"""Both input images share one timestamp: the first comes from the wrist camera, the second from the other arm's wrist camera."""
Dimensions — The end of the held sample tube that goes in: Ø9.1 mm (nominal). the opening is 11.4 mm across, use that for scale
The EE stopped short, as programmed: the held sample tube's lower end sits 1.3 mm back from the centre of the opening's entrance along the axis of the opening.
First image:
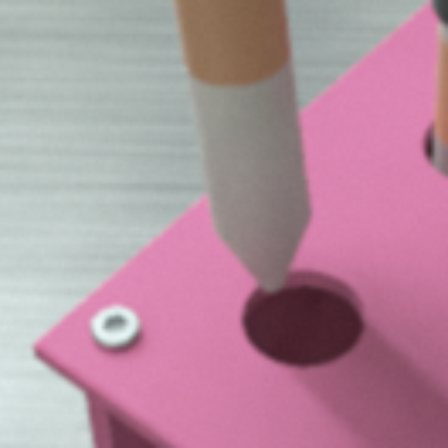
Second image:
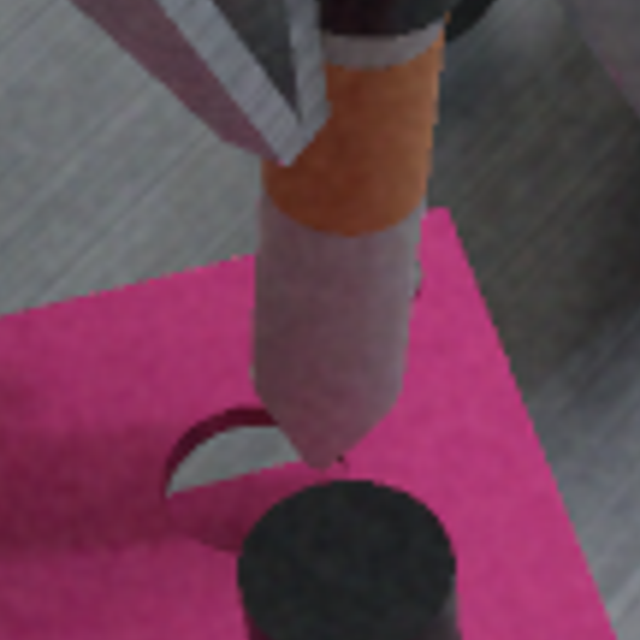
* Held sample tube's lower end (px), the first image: [271, 282]
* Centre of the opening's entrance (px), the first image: [303, 317]
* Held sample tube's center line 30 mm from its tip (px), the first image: [232, 17]
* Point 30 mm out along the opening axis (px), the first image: [296, 74]
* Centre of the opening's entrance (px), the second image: [254, 478]
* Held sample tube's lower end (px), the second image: [320, 455]
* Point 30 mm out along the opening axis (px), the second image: [202, 156]
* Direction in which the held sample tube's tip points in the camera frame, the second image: [-0.17, 0.55, 0.82]
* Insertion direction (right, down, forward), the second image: [-0.04, 0.54, 0.84]
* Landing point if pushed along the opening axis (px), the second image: [321, 468]
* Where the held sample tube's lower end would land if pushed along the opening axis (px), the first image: [272, 292]
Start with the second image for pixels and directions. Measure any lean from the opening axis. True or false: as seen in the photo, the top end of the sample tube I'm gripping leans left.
False
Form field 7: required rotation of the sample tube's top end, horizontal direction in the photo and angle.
Left, 7°
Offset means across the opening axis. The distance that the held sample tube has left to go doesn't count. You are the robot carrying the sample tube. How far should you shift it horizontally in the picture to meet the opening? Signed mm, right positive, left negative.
-4.2 mm
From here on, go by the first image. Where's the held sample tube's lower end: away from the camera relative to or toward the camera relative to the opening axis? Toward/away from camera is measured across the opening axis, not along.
Away
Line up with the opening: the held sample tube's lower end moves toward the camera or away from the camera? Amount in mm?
Toward, 3.1 mm
